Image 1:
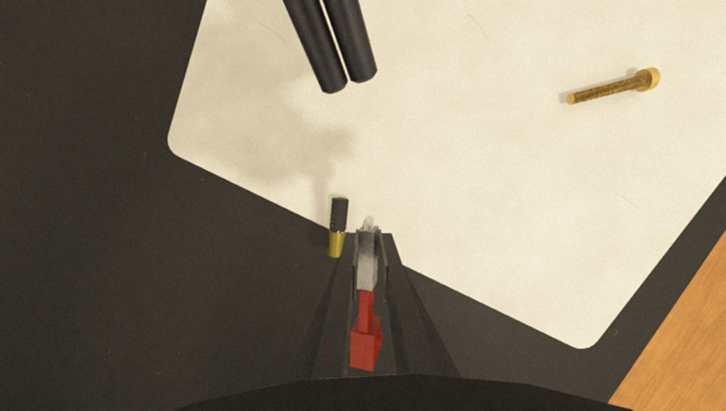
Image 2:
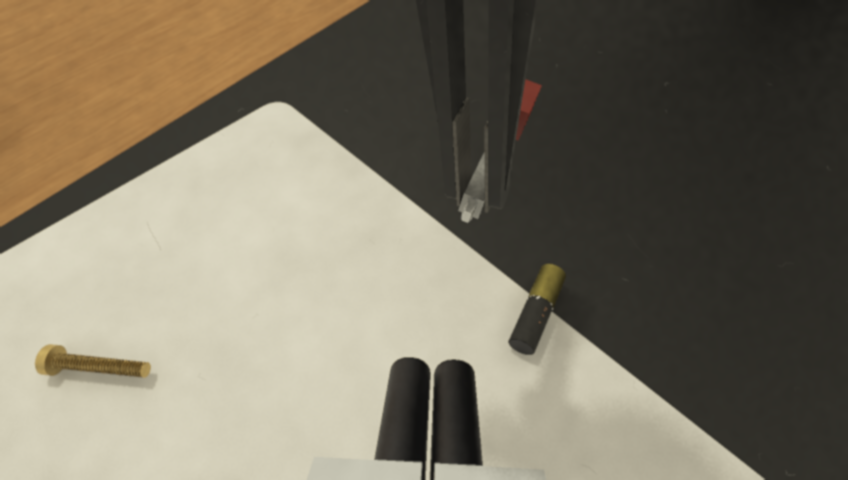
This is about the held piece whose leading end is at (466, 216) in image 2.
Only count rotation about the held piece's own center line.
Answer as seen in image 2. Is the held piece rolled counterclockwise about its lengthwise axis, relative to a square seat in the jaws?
No
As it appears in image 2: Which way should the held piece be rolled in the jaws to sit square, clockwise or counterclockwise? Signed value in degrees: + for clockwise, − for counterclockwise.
-14
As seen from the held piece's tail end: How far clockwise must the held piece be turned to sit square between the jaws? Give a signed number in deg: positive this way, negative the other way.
14
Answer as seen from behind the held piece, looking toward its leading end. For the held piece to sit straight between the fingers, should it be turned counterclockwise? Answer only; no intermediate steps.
No
